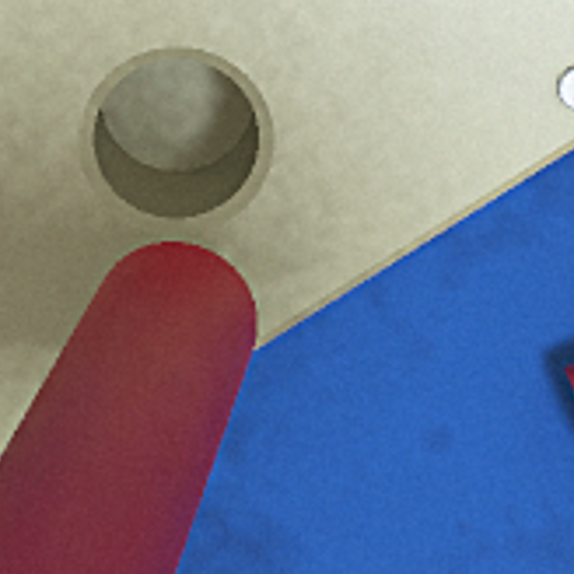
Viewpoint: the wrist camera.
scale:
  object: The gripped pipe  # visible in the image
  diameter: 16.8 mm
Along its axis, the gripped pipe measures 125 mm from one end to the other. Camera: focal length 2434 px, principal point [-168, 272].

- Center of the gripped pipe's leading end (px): [174, 320]
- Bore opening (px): [175, 142]
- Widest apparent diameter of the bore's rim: 166 px
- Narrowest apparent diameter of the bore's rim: 159 px
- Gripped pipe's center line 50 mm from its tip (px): [92, 498]
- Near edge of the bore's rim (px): [178, 61]
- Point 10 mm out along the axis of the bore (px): [175, 165]

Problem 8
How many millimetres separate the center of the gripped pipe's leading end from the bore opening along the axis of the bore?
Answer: Can't tell exactly when looking along the axis: about 0 to 21 mm. A look from the side would settle it.
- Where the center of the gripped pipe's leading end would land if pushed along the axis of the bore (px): [175, 295]
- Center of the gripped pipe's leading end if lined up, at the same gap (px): [175, 163]

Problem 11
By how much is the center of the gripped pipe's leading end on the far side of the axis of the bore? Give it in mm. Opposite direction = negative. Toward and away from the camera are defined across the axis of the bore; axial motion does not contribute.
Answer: 17

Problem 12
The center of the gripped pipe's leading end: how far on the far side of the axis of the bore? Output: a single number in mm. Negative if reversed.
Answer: 17

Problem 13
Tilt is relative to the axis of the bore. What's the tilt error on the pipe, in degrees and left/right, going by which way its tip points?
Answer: 7° right

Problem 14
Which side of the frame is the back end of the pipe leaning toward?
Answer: Left
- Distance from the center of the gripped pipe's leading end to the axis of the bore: 17 mm
